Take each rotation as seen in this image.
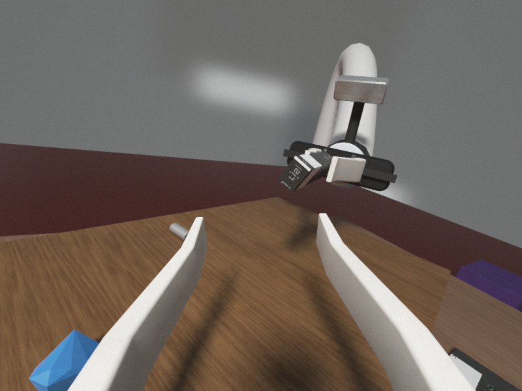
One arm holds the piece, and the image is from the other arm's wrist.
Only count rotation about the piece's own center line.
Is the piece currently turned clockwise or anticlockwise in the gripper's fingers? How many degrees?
27° clockwise
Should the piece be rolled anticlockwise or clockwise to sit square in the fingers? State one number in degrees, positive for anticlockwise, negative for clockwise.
27
